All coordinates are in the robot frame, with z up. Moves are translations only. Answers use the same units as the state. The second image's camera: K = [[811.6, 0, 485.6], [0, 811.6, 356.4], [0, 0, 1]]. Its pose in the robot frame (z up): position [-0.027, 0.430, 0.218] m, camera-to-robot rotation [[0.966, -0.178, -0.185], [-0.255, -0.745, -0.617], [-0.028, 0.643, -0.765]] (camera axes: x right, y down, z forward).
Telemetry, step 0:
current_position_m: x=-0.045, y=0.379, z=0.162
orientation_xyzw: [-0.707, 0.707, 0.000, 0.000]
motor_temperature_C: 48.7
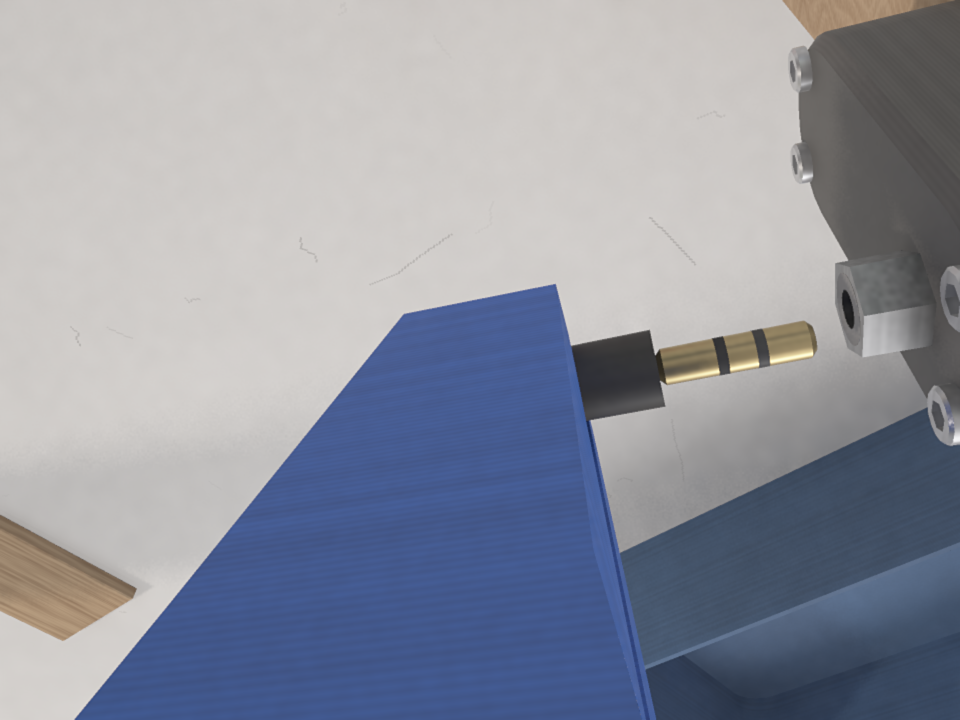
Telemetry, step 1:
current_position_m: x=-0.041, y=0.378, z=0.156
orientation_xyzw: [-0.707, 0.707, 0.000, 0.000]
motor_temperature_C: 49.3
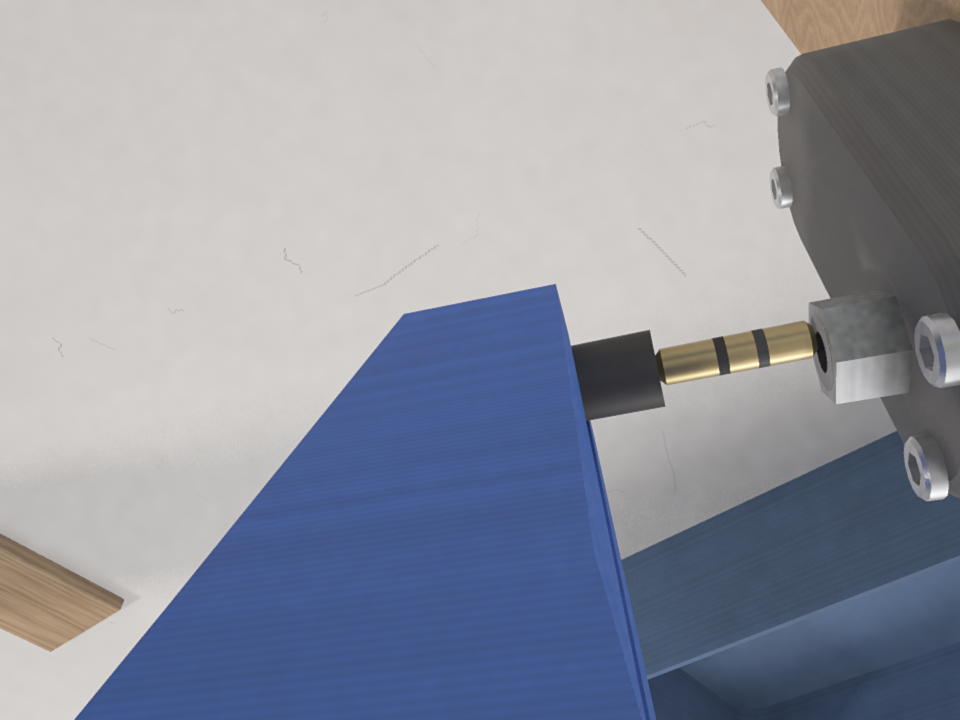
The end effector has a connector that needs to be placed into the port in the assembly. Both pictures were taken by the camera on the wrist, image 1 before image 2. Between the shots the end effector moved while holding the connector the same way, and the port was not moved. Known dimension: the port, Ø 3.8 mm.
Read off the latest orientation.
[-0.707, 0.707, 0.000, 0.000]

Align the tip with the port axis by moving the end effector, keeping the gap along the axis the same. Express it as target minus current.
x=0.000, y=0.000, z=0.002

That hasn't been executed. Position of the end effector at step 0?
x=-0.045, y=0.379, z=0.162

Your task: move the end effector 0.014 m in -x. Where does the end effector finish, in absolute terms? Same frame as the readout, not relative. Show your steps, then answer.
Now at x=-0.041, y=0.378, z=0.156
Move by x=-0.014, y=0.000, z=0.000
x: -0.041 - 0.014 = -0.055
y: 0.378 + 0.000 = 0.378
z: 0.156 + 0.000 = 0.156
So: x=-0.055, y=0.378, z=0.156
